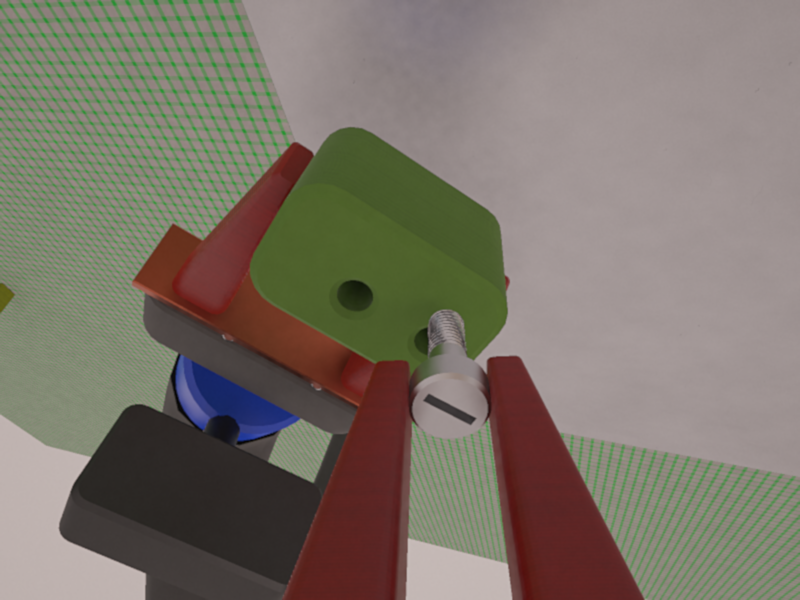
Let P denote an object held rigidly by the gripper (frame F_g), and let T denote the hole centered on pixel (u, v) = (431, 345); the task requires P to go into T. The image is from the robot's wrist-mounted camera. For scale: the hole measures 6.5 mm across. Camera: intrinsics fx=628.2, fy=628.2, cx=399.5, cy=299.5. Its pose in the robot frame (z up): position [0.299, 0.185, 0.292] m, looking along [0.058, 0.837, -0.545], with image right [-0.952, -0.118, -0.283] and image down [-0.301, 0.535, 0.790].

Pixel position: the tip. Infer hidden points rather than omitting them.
[446, 323]
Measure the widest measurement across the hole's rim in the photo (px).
36
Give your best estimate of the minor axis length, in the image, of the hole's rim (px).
29
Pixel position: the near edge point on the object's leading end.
[447, 308]
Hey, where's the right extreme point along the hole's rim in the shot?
[449, 347]
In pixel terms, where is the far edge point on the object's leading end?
[444, 338]
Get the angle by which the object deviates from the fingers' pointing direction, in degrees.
0.0
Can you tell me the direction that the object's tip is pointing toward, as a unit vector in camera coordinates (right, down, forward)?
[0.04, -0.48, 0.87]
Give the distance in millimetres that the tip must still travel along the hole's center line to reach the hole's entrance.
5 mm
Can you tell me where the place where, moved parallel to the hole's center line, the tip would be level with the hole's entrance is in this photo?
[447, 307]
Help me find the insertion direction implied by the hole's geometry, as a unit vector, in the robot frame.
[0.11, 0.42, -0.90]
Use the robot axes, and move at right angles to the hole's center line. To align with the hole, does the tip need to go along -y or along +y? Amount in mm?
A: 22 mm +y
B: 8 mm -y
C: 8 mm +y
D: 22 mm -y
C
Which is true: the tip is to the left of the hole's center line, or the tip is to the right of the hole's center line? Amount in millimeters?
2 mm right
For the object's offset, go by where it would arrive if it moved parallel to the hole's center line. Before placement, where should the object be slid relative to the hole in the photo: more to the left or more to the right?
It should be slid more to the left.
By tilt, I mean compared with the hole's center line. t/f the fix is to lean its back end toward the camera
false
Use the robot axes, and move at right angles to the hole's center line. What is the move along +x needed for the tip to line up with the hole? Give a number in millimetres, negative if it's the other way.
1
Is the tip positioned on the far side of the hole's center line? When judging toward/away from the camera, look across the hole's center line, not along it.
no
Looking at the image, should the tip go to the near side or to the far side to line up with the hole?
far side
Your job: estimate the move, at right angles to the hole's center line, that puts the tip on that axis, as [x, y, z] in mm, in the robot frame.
[0.5, 7.7, 3.6]
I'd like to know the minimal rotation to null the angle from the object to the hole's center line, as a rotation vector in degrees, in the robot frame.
[-3, 3, 1]
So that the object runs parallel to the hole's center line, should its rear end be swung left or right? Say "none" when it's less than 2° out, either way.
left
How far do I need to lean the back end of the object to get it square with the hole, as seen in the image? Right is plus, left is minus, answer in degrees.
-3.3°
